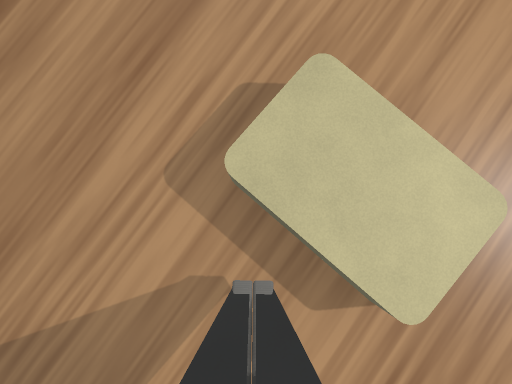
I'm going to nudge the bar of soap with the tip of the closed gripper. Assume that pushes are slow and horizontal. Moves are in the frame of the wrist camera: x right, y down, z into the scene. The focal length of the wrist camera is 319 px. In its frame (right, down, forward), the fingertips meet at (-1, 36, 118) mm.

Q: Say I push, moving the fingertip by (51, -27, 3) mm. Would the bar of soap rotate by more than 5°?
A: Yes

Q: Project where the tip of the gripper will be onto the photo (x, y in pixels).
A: (388, 214)

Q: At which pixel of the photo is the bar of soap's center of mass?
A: (353, 187)

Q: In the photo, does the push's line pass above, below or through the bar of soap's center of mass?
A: Below it

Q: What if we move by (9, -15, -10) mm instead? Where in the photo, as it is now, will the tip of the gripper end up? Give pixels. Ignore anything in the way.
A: (278, 252)
